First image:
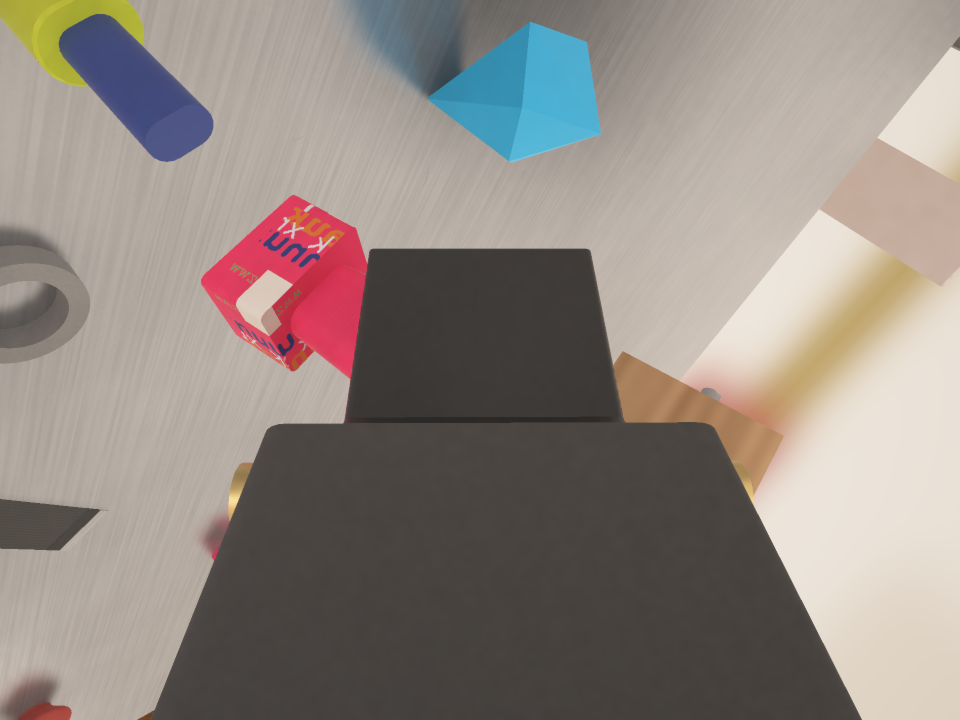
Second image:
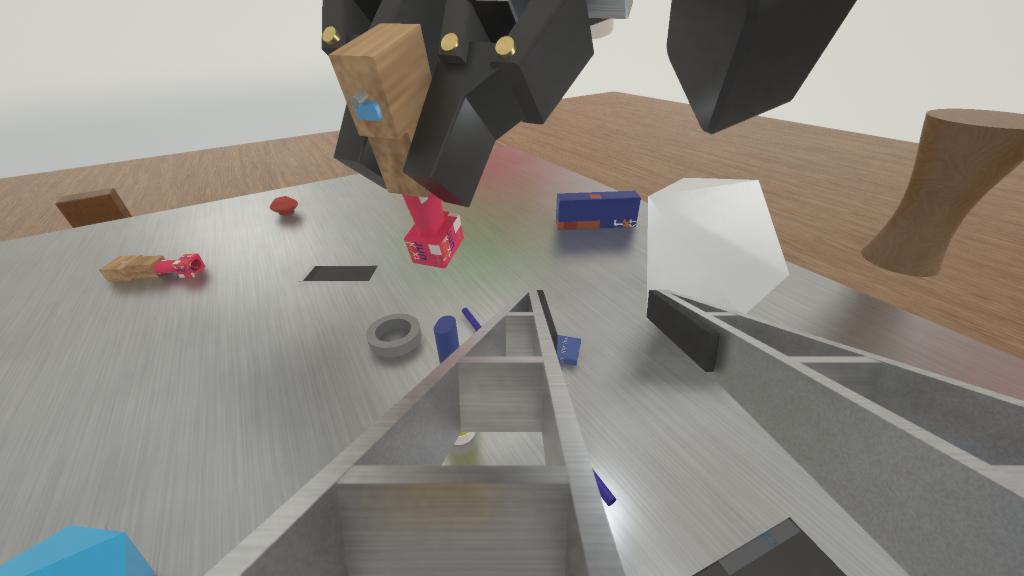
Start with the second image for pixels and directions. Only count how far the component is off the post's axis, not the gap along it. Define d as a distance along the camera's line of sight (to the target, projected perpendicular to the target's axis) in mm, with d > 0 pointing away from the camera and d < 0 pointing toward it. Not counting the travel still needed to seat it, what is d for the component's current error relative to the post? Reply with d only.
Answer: 3.6
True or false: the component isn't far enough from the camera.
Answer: False
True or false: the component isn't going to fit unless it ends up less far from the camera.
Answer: True
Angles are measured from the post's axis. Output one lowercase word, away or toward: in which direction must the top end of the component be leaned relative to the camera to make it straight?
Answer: away
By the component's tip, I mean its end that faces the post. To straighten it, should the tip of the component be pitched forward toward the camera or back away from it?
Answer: The tip should be pitched forward toward the camera.
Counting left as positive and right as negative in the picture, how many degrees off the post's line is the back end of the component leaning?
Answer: 6.1°
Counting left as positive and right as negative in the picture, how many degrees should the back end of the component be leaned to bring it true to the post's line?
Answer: -6.1°
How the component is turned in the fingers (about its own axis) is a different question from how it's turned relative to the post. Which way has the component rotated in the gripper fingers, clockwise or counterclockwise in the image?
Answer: Counterclockwise
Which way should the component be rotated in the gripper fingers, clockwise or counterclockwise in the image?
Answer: Clockwise
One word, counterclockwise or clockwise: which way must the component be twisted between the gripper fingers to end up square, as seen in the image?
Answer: clockwise
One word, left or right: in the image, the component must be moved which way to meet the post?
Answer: left
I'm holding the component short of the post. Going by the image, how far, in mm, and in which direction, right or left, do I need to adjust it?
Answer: 2.1 mm, left
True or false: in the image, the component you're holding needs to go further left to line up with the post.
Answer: True
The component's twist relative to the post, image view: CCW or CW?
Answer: CW
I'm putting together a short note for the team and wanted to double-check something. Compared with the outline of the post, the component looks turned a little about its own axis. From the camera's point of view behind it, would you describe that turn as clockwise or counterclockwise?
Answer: Clockwise
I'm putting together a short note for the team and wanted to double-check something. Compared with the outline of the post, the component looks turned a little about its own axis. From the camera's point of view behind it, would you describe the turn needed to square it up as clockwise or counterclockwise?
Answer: Counterclockwise
